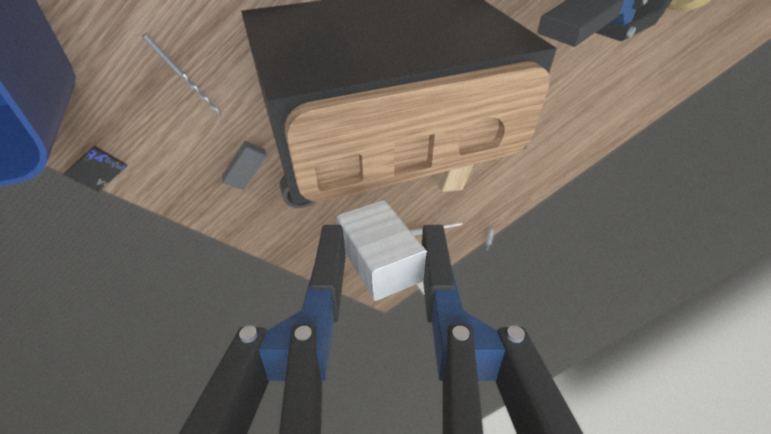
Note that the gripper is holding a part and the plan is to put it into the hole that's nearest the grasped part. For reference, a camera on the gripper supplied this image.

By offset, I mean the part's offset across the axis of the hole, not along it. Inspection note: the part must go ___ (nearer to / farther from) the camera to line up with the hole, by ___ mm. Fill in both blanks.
Farther from, 4 mm
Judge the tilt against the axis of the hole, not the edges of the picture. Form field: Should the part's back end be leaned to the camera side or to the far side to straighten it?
The back end should be leaned 4° to the far side.
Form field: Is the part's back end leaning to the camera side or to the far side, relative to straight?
The back end leans 4° to the camera side.
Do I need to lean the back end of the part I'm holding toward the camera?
No.
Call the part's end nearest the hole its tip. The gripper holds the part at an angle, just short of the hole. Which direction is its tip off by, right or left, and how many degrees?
Left, 8 degrees
